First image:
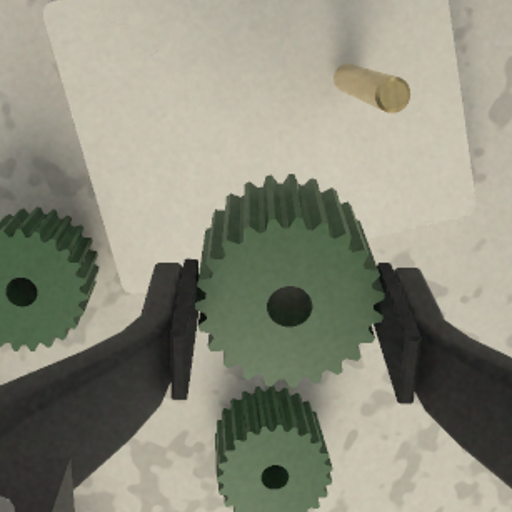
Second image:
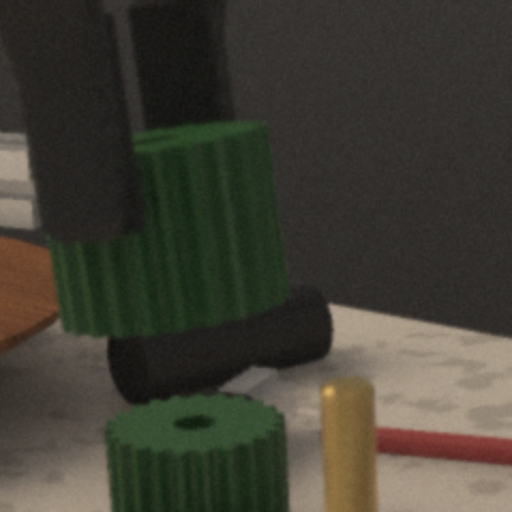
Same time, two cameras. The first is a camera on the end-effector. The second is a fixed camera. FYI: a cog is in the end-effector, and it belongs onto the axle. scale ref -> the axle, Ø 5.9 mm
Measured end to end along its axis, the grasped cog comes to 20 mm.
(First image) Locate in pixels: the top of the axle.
(393, 95)

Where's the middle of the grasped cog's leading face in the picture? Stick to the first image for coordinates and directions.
(284, 251)

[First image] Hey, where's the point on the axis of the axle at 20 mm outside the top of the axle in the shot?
(429, 108)

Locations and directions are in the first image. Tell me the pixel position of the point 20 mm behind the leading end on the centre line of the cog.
(289, 306)

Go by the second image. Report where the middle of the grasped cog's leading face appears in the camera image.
(175, 311)

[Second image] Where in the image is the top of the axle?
(346, 382)

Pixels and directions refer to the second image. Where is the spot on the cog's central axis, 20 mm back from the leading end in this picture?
(150, 142)

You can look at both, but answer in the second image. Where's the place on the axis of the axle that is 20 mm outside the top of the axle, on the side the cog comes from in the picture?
(340, 198)

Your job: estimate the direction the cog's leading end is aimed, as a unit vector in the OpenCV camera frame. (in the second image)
[0.14, 0.95, 0.27]

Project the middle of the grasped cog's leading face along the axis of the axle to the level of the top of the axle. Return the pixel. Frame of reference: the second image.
(176, 326)

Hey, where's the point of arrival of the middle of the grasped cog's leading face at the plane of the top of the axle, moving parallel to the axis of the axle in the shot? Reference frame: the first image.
(282, 248)

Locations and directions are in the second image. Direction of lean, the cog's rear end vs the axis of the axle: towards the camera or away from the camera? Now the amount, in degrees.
Away, 5 deg

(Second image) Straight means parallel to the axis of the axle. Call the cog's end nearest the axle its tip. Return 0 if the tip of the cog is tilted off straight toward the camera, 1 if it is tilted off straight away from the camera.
0

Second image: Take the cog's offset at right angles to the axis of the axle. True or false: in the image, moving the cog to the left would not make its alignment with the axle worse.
False

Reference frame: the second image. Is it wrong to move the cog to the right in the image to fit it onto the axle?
No

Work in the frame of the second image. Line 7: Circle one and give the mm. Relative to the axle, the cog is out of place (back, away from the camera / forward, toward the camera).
Back, away from the camera, 25.1 mm

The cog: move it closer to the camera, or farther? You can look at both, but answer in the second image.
Closer

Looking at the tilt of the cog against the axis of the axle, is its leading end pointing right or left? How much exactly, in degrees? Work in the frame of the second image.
Right, 5 deg

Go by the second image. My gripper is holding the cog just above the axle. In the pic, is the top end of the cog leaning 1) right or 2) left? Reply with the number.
2

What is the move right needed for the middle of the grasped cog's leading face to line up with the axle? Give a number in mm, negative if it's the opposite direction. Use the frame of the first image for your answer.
18.0
